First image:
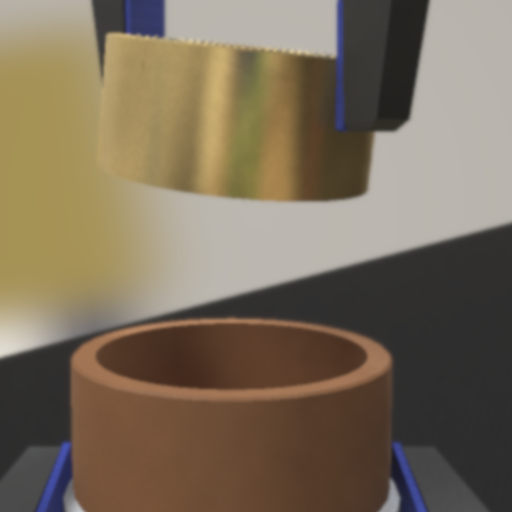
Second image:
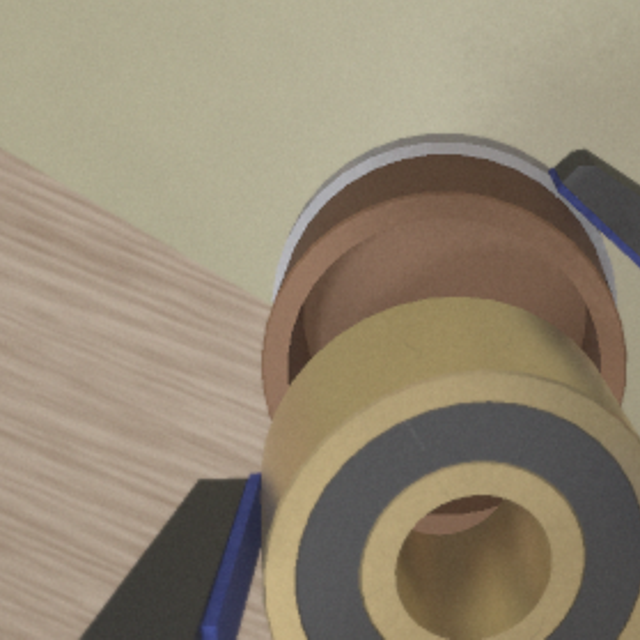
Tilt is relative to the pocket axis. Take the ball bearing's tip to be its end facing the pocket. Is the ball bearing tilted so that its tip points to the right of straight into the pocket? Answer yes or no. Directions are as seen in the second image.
no
